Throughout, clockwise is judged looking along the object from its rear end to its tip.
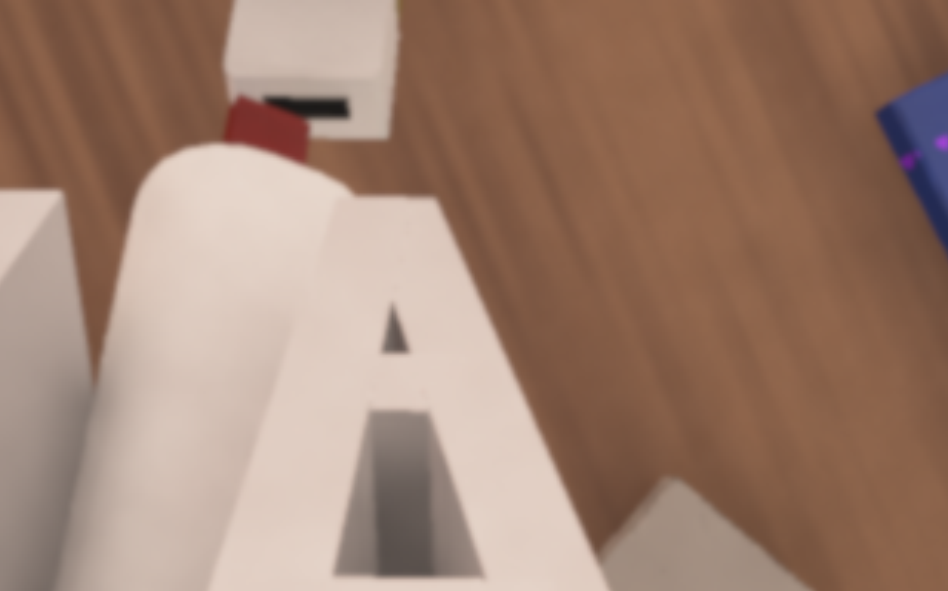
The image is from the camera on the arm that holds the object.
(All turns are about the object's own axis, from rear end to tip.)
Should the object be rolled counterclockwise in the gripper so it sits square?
yes
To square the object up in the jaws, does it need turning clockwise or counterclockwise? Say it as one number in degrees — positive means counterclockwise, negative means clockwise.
30.5
